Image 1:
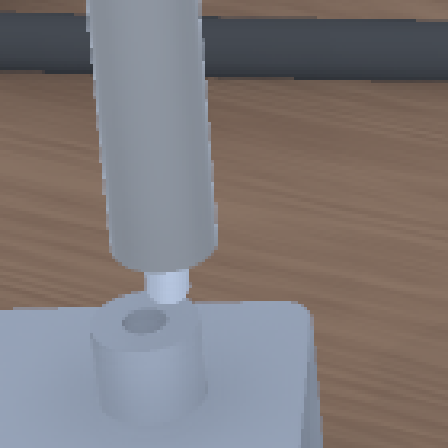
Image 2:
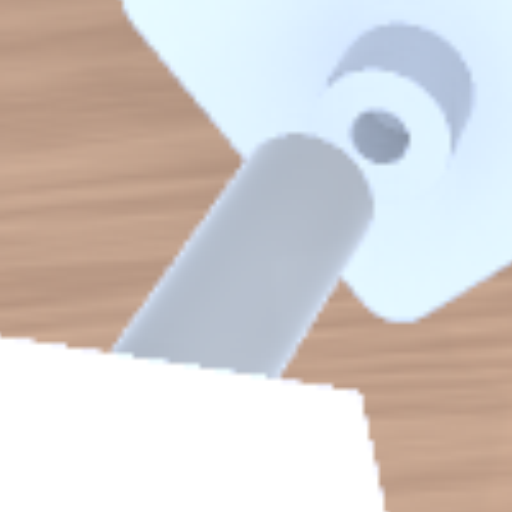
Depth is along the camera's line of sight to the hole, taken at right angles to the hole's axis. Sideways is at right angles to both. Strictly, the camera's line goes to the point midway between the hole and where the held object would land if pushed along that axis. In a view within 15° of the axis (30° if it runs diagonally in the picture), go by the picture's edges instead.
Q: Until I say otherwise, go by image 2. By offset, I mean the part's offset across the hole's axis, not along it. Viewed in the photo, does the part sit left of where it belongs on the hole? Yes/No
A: Yes

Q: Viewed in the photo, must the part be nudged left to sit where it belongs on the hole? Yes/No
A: No

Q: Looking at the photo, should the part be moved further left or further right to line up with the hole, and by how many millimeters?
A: Further right, 2.0 mm

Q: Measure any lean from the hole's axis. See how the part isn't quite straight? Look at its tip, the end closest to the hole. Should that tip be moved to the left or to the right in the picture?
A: Left

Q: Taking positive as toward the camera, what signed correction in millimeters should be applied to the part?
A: +1.7 mm

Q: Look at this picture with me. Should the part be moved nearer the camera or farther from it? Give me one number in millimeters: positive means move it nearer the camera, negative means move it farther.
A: +1.7 mm
